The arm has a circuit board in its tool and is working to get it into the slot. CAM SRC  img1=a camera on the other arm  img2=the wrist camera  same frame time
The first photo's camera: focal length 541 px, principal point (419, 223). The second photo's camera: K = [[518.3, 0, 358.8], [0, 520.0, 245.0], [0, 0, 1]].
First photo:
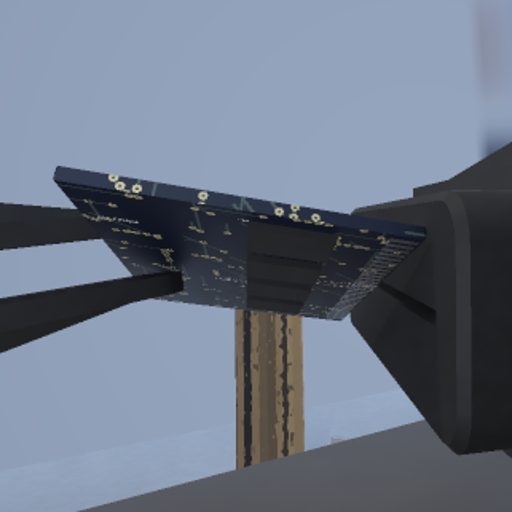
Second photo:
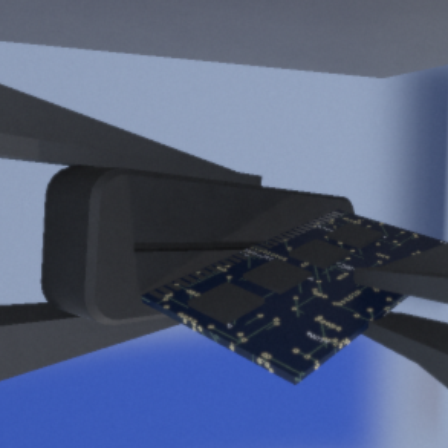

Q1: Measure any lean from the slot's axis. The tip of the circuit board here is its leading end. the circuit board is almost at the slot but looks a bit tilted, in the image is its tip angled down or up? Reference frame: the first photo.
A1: its tip is angled down.
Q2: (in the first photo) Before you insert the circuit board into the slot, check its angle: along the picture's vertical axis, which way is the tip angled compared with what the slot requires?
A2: Down
